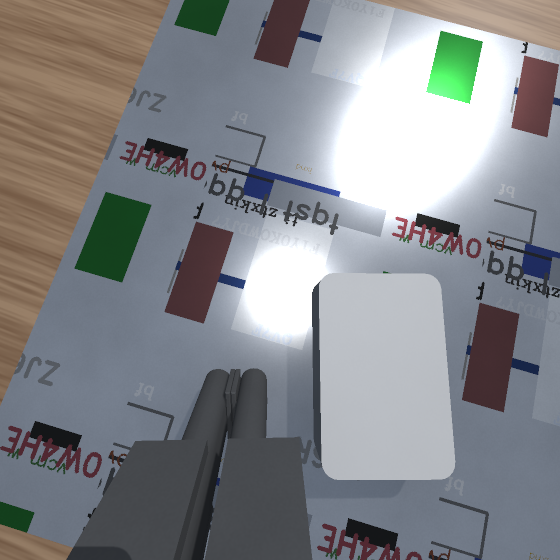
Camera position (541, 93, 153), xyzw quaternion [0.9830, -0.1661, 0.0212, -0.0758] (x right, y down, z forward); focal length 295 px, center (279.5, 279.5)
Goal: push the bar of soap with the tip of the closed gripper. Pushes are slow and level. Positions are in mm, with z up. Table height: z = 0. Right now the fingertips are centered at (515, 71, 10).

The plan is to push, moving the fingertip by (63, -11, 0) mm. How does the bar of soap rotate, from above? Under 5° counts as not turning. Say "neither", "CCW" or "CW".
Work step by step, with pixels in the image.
The push goes from (236, 391) to (371, 367).
In the image, it goes mostly right.
The center of mass is at (374, 367).
The push's line passes through the center of mass.
Pushing right, through the center of mass, slides it with almost no turn.
Answer: neither

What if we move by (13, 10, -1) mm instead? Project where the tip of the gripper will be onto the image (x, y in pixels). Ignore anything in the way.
(256, 360)
